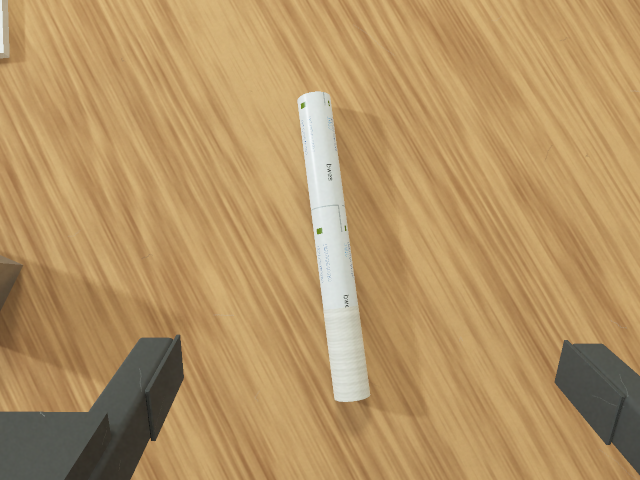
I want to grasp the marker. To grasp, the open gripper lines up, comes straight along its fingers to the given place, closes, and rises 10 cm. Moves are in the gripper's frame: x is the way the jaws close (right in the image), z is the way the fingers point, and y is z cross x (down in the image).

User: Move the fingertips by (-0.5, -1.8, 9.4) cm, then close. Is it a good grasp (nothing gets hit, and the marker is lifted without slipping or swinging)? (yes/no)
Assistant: no

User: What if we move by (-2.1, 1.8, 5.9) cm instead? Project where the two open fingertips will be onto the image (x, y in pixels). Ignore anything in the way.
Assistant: (175, 310) and (420, 314)
